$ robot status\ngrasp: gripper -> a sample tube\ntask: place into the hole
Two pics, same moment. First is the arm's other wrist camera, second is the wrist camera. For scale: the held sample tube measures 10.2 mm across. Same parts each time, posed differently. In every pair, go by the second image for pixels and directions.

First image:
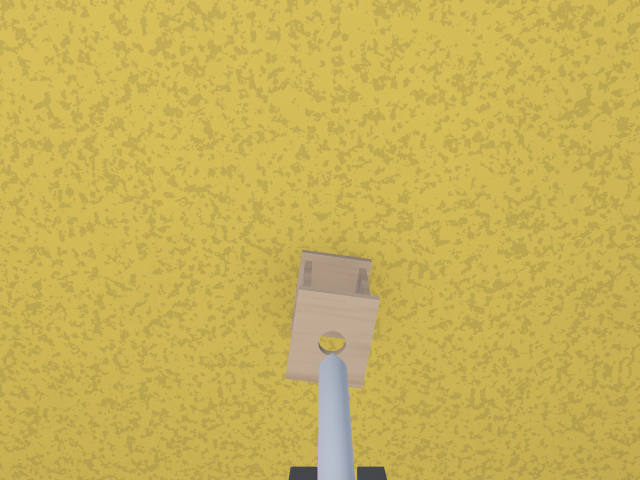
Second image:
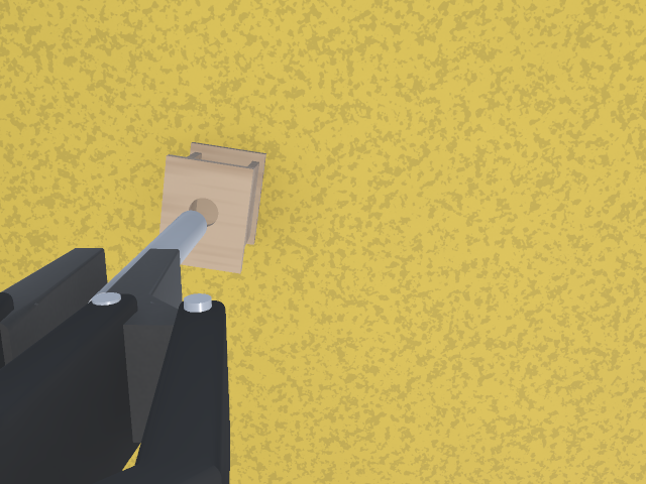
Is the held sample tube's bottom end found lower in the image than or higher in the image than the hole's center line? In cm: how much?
0.00 cm
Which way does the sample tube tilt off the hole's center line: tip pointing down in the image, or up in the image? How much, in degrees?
0 deg
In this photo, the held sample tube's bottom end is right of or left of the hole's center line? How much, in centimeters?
0.00 cm
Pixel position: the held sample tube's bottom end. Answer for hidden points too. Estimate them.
[197, 218]
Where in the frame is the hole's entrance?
[203, 212]
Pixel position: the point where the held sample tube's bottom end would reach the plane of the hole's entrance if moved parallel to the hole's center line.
[203, 212]
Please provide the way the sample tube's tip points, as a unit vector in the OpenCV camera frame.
[0.02, -0.26, 0.97]

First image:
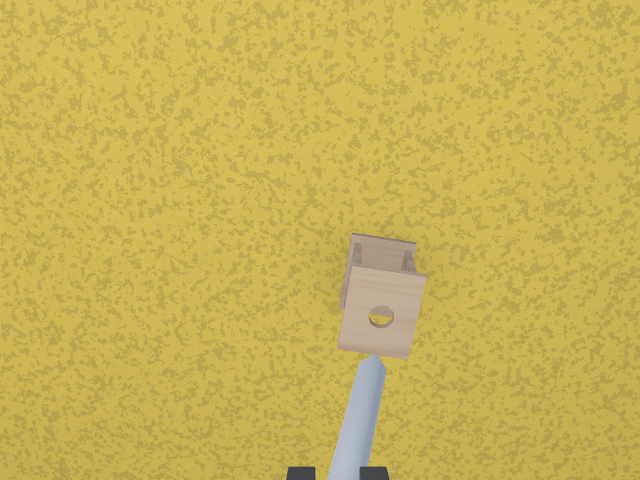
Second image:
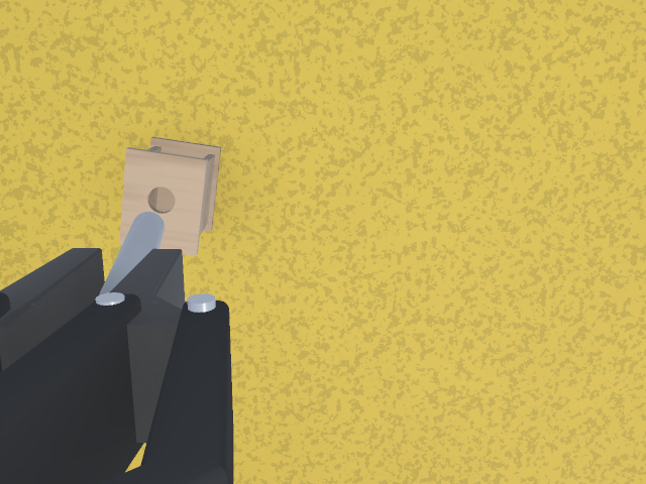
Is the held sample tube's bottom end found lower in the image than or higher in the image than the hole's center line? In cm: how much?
0.00 cm
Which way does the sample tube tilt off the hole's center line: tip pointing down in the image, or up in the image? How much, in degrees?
0 deg
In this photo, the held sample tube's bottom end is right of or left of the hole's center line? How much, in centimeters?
0.41 cm right
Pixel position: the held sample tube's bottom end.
[150, 220]
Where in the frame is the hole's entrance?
[161, 200]
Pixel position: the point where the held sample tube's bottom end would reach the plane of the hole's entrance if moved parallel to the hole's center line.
[171, 200]
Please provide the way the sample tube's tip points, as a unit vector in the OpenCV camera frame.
[-0.19, -0.25, 0.95]

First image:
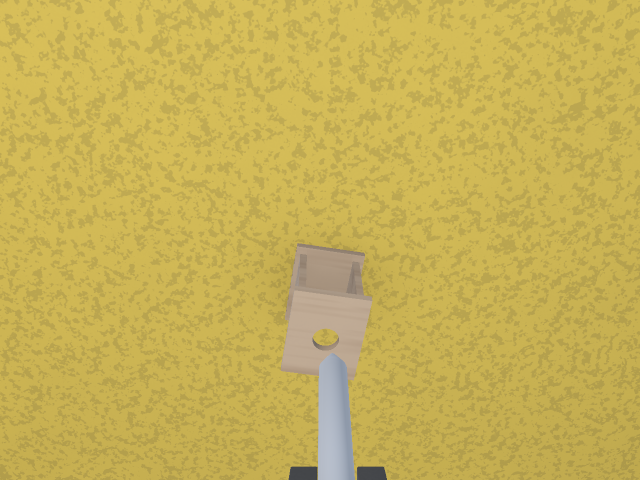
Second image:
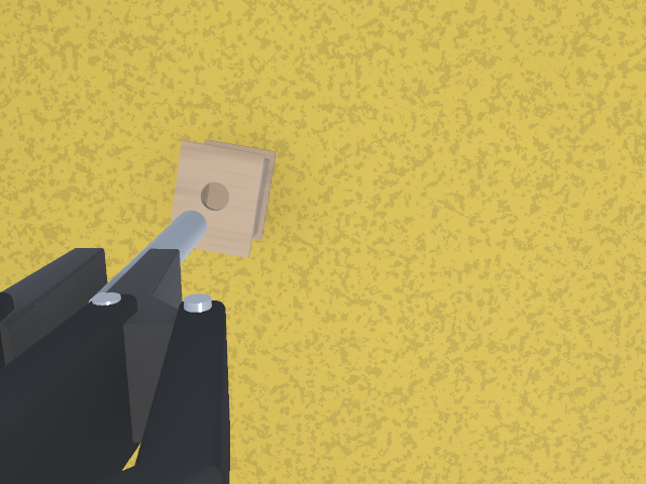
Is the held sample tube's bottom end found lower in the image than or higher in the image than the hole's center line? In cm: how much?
0.58 cm lower
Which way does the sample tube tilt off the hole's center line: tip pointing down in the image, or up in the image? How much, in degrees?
6 deg up
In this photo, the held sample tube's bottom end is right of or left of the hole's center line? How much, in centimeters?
0.23 cm left
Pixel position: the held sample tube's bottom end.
[197, 218]
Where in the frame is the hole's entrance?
[214, 196]
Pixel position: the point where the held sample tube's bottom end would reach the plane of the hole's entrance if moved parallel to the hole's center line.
[209, 211]
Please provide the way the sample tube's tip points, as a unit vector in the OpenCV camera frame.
[0.02, -0.26, 0.97]
